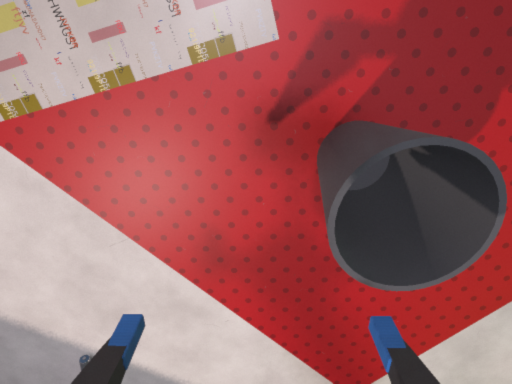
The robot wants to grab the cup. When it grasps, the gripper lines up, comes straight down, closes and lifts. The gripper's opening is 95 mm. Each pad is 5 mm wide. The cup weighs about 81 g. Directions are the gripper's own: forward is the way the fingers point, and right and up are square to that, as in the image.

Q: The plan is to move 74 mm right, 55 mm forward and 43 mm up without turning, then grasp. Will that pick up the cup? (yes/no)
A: yes

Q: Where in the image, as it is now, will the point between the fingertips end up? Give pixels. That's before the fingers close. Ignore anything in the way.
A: (397, 179)

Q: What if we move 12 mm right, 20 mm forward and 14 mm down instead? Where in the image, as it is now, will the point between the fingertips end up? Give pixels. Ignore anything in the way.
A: (279, 311)

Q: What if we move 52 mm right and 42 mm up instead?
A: (397, 237)

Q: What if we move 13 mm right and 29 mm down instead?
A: (285, 368)

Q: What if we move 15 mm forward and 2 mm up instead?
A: (256, 292)
